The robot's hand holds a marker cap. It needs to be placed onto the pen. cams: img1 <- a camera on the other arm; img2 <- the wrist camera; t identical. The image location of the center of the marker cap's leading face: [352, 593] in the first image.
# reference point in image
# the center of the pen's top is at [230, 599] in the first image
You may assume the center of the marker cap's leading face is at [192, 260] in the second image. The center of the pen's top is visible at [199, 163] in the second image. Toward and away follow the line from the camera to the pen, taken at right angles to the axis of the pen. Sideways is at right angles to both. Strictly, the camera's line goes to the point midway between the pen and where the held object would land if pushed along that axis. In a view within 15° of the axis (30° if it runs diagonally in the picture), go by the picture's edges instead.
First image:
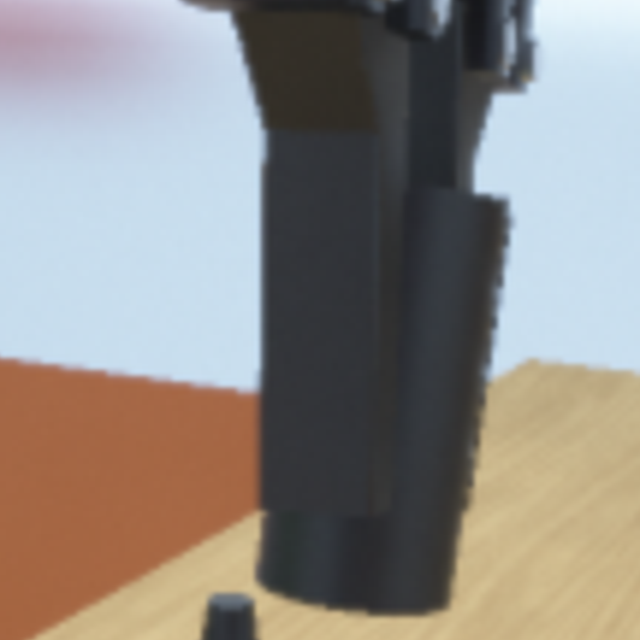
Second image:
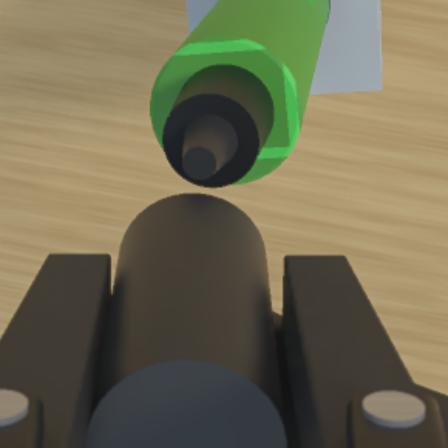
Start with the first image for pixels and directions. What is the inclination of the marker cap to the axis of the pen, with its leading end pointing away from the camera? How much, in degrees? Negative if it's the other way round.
-7
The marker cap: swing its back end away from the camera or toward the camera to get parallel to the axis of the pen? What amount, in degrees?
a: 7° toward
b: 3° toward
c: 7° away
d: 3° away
a
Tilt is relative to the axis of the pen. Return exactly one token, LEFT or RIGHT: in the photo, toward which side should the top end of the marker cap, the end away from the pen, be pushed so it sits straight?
LEFT
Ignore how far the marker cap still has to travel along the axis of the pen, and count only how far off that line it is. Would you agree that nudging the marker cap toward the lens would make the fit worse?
Yes
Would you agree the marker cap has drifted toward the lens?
Yes
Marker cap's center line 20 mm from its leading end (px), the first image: [384, 370]
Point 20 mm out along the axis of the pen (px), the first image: [236, 383]
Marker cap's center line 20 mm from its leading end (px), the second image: [189, 350]
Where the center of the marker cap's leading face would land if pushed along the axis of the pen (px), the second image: [195, 253]
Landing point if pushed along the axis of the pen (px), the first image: [351, 615]
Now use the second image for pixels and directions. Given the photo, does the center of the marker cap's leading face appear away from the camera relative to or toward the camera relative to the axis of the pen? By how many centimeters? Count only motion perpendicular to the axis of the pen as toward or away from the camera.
1.06 cm away
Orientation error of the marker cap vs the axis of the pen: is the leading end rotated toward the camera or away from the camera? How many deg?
0°
